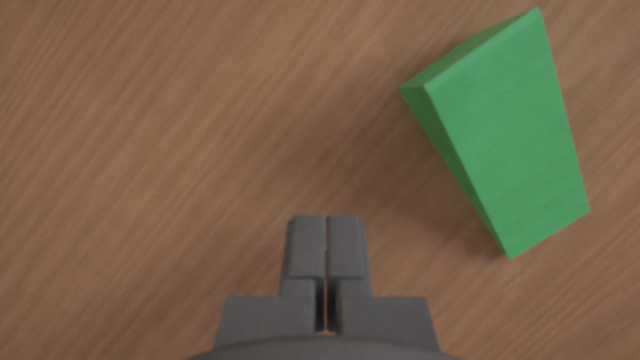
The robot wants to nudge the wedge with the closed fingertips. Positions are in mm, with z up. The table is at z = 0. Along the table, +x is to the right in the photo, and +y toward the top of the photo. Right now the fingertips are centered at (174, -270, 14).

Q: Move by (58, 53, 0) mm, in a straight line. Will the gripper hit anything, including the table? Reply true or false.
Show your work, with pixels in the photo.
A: Path of the gripper's tip: (325, 243) to (546, 53)
Height above the table: 14 mm to 14 mm
After 31 mm, a finger hits the wedge at (450, 147).
Answer: true

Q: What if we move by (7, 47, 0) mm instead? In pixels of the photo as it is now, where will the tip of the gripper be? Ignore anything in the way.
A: (353, 75)

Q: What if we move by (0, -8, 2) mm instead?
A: (325, 272)
